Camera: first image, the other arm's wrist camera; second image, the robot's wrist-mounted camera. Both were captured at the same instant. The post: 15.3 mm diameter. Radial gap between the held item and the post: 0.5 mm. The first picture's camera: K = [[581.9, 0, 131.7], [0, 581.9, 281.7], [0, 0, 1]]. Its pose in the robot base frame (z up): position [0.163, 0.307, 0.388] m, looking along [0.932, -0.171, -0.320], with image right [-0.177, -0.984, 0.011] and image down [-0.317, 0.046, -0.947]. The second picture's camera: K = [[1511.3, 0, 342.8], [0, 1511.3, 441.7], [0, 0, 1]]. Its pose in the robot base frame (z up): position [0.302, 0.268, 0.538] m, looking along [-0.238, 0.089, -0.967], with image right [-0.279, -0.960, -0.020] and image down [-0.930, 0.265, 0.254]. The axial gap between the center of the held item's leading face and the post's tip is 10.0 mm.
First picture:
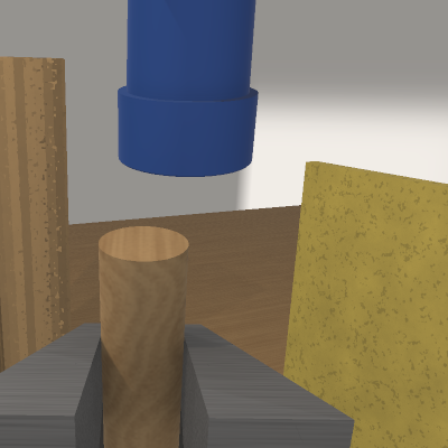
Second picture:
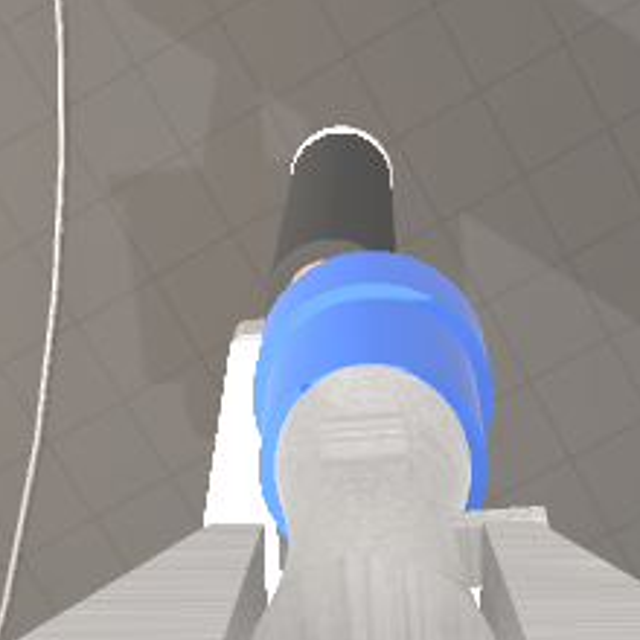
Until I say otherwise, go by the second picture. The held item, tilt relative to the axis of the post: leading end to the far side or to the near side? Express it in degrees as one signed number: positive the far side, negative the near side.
0

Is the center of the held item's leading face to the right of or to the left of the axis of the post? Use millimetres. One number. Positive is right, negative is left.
5.4

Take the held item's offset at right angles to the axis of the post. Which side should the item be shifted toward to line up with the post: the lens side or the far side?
the far side

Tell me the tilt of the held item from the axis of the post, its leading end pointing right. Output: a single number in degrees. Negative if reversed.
0

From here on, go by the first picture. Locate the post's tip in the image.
(143, 242)

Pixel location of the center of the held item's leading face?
(184, 158)

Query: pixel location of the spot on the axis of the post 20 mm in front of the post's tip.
(144, 122)

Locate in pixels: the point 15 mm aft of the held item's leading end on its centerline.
(188, 74)

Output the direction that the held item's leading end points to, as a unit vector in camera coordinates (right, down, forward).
[0.00, 0.89, 0.45]

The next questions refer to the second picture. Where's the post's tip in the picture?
(320, 468)

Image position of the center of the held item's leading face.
(371, 359)

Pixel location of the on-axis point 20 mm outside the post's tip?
(315, 542)

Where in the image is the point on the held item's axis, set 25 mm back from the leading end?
(372, 447)

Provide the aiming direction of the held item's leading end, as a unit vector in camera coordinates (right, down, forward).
[0.02, -0.39, 0.92]

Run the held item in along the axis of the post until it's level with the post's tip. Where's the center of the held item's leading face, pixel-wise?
(371, 330)

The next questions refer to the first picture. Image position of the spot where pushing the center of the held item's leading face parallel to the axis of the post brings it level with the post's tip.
(182, 209)

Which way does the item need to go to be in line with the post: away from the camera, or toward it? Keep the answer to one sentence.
It needs to go toward the camera.
